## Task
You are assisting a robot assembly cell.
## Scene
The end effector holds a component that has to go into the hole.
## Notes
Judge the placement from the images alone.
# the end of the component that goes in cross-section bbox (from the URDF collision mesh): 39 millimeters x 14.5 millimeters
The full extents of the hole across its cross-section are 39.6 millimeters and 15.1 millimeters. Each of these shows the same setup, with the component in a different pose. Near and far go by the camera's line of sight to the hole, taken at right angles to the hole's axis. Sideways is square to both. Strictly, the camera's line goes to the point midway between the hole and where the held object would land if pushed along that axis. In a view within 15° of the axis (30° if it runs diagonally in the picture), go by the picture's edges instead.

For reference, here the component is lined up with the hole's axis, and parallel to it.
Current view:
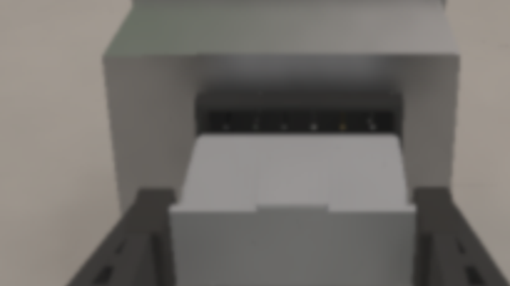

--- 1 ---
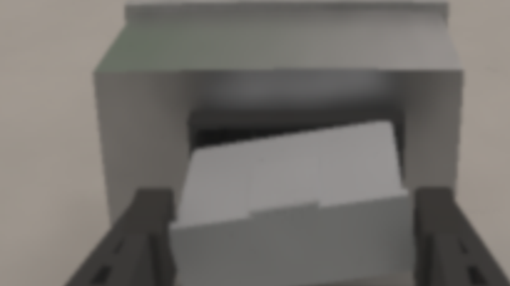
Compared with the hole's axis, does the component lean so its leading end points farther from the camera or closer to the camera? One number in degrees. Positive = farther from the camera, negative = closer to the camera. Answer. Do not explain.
-3
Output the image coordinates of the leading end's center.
(296, 167)

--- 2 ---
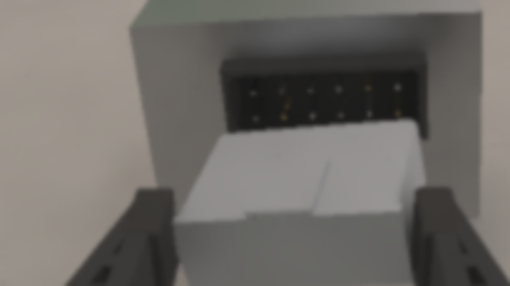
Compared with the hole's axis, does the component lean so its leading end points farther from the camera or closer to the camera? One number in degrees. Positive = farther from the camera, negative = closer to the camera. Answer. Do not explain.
-5
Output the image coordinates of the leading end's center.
(321, 158)

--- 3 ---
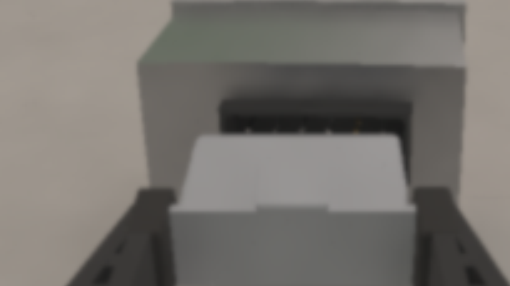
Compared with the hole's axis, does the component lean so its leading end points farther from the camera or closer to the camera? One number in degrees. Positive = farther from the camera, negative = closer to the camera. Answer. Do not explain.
0
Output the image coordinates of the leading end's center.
(297, 168)

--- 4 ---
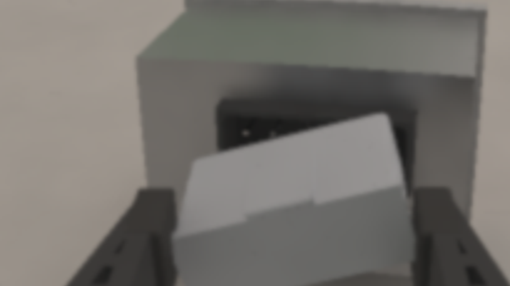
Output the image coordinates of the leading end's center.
(297, 168)

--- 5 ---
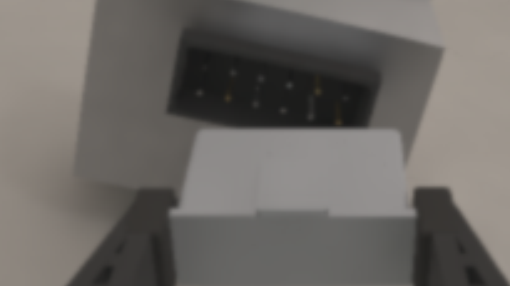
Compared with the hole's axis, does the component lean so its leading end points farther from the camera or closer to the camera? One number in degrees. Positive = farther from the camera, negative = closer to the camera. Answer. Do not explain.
-3
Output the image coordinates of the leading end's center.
(298, 161)

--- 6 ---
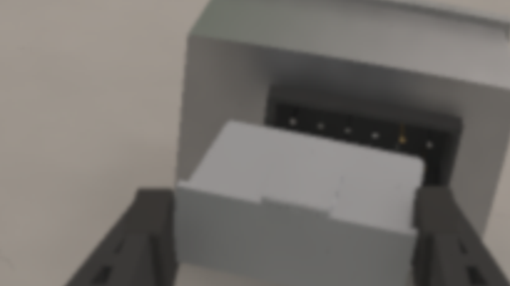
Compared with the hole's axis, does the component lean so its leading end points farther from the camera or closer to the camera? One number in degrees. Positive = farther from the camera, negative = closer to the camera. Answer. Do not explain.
0
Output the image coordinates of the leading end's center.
(319, 171)
